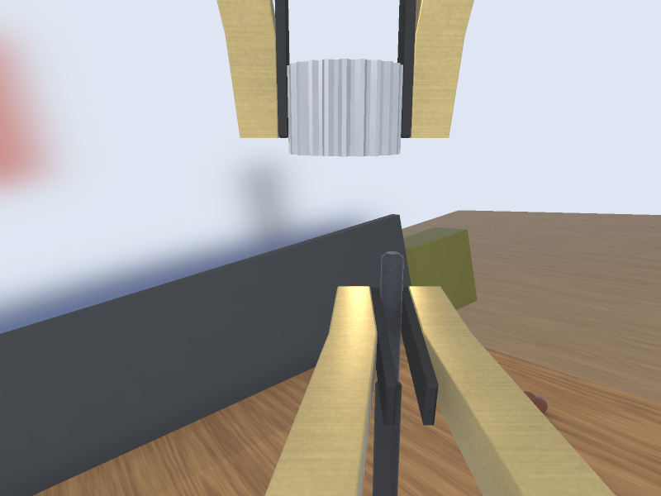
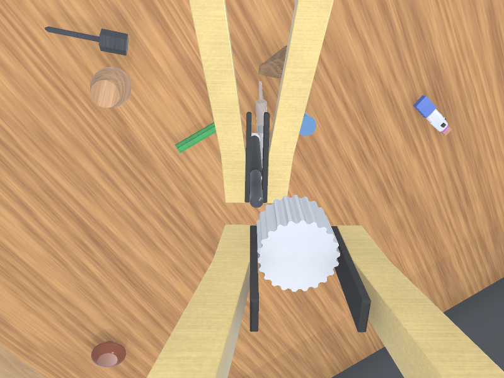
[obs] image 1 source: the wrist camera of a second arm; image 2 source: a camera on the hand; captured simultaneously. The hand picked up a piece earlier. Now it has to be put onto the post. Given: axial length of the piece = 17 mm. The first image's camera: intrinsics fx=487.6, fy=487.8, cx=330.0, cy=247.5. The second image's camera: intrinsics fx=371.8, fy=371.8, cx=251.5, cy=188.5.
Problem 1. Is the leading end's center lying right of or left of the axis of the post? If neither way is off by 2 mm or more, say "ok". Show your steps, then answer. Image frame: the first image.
Leading end at (344, 153), post at (392, 252)
Gap along the axis ≈ 22.0 mm
Pushed straight on, it lands at (343, 254)
Its miss has a component of 48.9 px left
Scale that way ≈ 4.5 px/mm
Offset = 48.9 / 4.5 = 10.9 mm
Final answer: Left
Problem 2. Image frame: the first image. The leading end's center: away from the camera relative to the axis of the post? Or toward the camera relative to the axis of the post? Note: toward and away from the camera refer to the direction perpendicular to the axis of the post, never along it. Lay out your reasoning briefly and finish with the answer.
The first image: leading end at (344, 153), post at (392, 252)
The second image: leading end at (291, 228), post at (256, 203)
Let g be the gap along the axis, d the offset away from the first image's camera, and s the offset to the right in the first image
s ≈ -10.9 mm
In the first image it looks 20.6 mm out along the axis: 0.97 g + 0.25 d + 0.01 s = 20.6
In the second image it looks 8.4 mm out along the axis: 0.41 g + 0.9 d - 0.13 s = 8.4
Solving: g = 21.9 mm, d = -2.2 mm
Final answer: Toward
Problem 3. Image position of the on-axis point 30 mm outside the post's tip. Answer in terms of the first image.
(397, 114)
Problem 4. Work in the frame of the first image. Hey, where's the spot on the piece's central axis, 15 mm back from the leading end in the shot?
(344, 78)
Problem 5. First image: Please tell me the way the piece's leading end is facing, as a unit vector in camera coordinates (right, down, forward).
[0.00, 0.97, 0.24]
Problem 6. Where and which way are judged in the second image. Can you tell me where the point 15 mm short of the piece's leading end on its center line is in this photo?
(297, 253)
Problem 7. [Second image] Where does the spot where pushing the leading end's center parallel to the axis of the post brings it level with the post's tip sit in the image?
(285, 200)
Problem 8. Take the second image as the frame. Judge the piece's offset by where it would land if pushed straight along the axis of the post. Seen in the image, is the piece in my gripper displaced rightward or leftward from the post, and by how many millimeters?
Rightward, 11.1 mm
